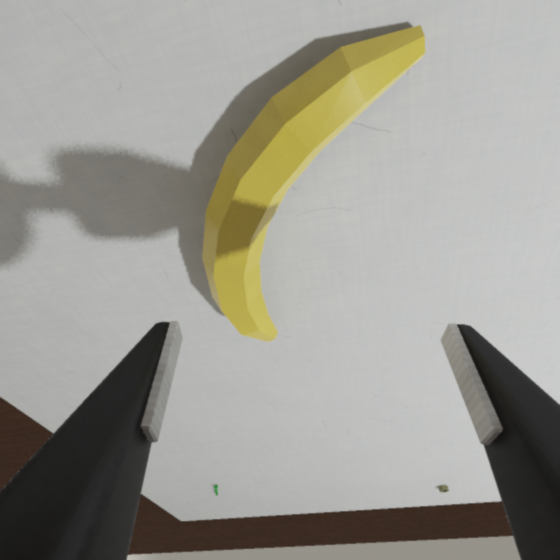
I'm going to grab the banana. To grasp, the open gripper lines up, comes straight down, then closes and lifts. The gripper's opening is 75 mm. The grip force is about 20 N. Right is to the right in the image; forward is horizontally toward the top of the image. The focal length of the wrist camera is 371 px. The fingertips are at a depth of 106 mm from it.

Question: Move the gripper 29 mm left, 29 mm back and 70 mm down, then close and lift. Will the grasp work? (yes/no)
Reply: yes
